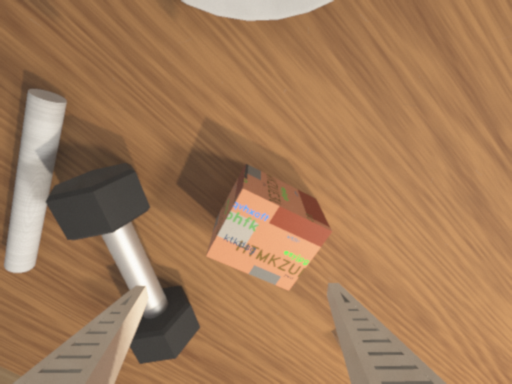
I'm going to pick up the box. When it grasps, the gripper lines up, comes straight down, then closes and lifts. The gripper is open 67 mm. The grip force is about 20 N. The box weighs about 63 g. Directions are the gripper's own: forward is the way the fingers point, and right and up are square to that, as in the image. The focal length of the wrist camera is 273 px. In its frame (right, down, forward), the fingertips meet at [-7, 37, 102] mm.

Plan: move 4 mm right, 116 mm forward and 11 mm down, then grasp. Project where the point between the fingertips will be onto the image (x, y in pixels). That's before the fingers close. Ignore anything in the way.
[252, 192]

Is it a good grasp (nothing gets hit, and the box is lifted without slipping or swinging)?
No

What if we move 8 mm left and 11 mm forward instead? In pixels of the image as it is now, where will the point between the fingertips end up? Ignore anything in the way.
[219, 271]

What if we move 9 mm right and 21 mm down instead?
[261, 330]

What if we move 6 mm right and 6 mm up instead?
[252, 277]

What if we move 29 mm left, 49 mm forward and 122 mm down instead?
[207, 373]
